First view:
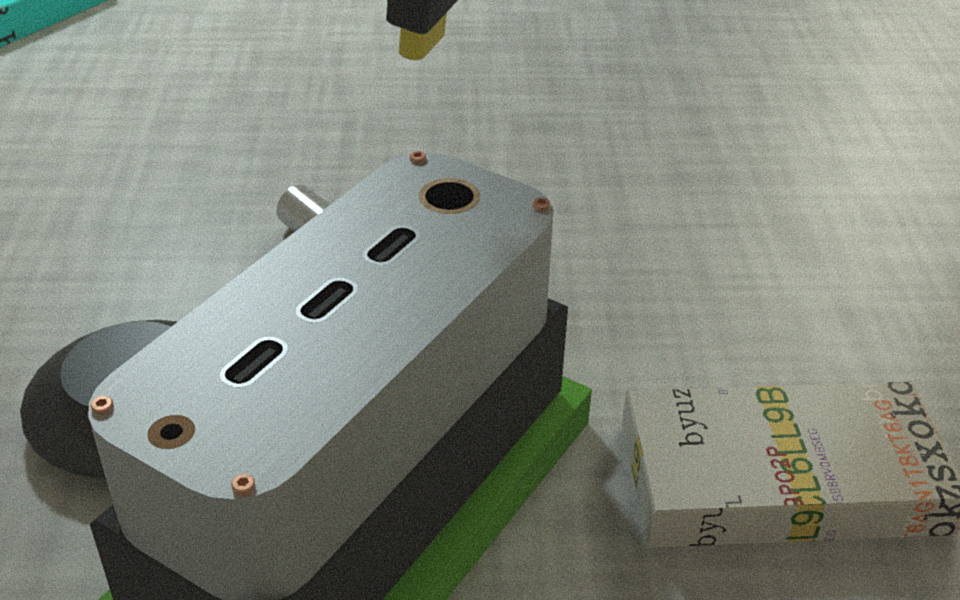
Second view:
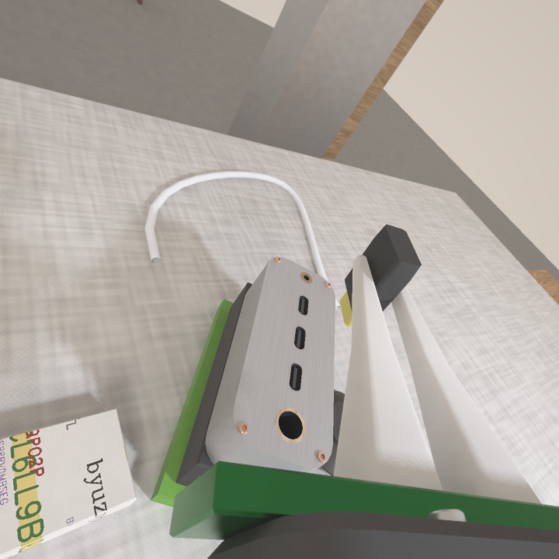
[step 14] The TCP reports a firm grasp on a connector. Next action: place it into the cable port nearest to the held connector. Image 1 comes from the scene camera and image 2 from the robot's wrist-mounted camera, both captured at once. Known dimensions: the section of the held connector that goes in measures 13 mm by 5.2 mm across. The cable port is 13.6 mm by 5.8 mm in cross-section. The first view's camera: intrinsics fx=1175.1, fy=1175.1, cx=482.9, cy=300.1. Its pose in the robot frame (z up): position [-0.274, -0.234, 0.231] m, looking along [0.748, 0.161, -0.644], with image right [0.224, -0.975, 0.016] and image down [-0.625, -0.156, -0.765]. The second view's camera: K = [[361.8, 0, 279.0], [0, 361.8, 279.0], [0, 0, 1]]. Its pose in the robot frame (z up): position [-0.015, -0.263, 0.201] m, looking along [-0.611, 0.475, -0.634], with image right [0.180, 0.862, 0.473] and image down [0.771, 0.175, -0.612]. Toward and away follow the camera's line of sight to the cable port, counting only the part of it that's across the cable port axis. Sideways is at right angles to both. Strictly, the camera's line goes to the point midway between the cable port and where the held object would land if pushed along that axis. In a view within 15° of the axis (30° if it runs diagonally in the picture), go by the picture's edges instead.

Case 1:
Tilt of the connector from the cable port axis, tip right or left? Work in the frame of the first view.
left

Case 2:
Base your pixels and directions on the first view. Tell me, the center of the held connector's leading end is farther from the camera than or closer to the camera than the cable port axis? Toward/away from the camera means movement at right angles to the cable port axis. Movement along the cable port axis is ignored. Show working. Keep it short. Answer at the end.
The first view: tip at (421, 43), cable port at (391, 244)
The second view: tip at (347, 313), cable port at (295, 376)
Let g be the gap along the axis, d the offset away from the first view's camera, and s the offset to the right in the first view
s ≈ 7.4 mm
In the first view it looks 37.9 mm out along the axis: 0.8 g + 0.61 d - 0.01 s = 37.9
In the second view it looks -4.6 mm across the axis (down is positive): 0.95 d - 0.31 s = -4.6
Solving: g = 49.3 mm, d = -2.4 mm
Final answer: closer

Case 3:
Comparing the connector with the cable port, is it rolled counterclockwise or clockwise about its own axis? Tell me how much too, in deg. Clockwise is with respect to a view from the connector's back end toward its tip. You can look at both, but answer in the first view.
counterclockwise, 10 deg

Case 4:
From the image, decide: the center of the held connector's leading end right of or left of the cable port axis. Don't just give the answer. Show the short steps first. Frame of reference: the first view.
Tip at (421, 43), cable port at (391, 244)
Gap along the axis ≈ 49.6 mm
Pushed straight in, it lands at (425, 250)
Its miss has a component of 33.9 px right
Scale that way ≈ 4.61 px/mm
Offset = 33.9 / 4.61 = 7.4 mm
Final answer: right

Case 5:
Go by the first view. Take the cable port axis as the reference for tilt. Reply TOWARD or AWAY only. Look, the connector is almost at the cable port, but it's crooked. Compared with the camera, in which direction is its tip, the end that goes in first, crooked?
AWAY

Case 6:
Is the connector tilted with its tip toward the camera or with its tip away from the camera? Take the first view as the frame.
It's tilted 5° with its tip away from the camera.
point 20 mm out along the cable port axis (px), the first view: (388, 167)
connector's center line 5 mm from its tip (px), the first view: (423, 20)
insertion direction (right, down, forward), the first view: [-0.02, 0.76, 0.64]
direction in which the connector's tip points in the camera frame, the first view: [-0.12, 0.71, 0.70]
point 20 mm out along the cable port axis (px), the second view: (320, 355)
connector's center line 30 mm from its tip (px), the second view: (396, 252)
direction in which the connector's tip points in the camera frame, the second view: [-0.36, 0.67, 0.65]
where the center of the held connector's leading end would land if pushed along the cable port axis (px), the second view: (280, 375)
